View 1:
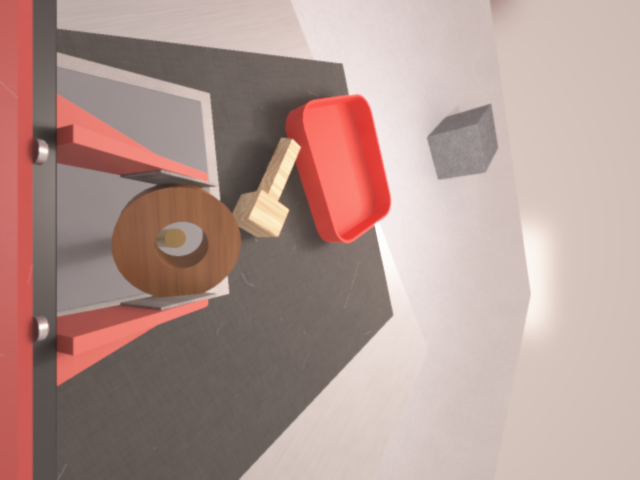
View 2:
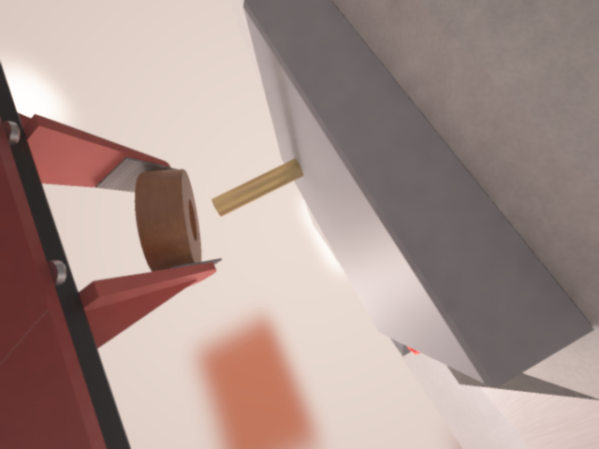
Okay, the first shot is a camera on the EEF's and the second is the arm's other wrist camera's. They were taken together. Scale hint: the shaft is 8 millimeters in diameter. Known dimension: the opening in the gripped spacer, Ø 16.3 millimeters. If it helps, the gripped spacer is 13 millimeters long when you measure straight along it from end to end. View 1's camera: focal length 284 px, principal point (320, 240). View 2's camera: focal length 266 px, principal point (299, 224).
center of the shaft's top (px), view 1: (175, 238)
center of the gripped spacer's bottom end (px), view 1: (179, 235)
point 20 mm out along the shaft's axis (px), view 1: (195, 237)
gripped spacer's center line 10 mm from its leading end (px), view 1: (181, 242)
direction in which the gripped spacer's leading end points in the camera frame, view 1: [-0.49, -0.27, 0.83]
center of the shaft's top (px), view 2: (216, 207)
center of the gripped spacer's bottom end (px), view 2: (192, 220)
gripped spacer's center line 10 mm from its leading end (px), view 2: (164, 223)
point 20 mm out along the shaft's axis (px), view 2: (169, 231)
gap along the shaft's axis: 9.8 mm
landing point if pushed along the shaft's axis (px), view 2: (216, 208)
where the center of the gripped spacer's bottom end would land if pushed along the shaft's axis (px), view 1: (170, 235)

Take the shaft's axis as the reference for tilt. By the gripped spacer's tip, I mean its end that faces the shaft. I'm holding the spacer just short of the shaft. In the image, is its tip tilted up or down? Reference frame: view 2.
Down

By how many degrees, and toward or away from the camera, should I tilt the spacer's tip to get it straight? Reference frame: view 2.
8 degrees, toward the camera.

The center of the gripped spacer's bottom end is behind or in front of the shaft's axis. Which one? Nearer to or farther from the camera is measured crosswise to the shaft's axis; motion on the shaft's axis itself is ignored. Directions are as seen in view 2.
in front

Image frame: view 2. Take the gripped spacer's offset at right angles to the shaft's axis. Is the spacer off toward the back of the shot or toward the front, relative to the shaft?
Toward the front

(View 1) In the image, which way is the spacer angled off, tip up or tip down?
Tip up

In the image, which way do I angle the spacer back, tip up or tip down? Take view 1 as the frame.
Tip down
